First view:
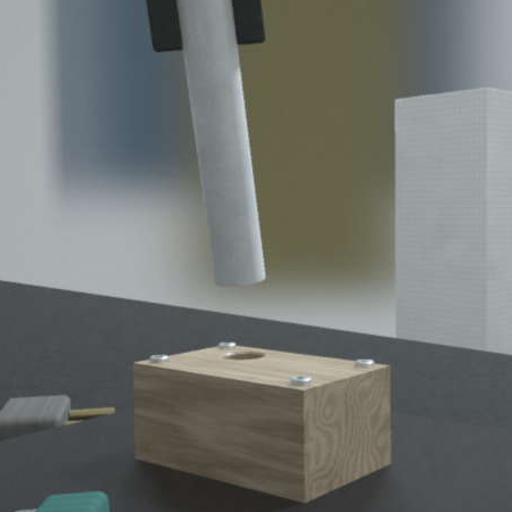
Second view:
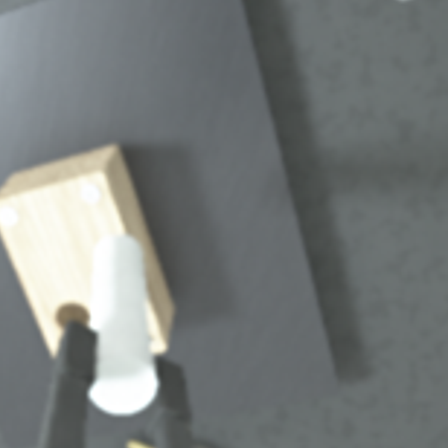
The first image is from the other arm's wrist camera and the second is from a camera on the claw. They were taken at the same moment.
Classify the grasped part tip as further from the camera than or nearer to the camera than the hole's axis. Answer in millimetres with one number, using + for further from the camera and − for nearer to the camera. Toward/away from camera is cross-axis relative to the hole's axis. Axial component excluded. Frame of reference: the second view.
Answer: -44
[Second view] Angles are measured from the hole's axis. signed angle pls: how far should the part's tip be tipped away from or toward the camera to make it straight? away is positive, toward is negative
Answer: -7°
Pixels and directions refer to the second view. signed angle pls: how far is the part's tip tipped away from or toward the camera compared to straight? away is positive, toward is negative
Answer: +7°
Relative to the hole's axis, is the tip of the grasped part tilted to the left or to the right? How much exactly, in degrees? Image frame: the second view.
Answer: Left, 7°
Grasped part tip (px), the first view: (240, 280)
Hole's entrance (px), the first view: (242, 355)
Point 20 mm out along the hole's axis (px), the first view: (241, 293)
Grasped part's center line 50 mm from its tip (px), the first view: (215, 87)
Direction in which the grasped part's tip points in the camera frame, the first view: [0.09, 0.97, 0.22]
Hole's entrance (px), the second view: (73, 319)
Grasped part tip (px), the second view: (119, 255)
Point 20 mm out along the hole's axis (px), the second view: (61, 349)
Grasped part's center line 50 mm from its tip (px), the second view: (120, 333)
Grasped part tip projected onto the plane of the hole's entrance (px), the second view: (132, 219)
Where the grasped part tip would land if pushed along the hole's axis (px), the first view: (242, 384)
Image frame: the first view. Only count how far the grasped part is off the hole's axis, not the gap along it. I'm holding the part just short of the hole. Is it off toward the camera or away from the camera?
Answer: It's off toward the camera.
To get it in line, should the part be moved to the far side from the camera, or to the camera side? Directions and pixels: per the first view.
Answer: To the far side from the camera, 44 mm.
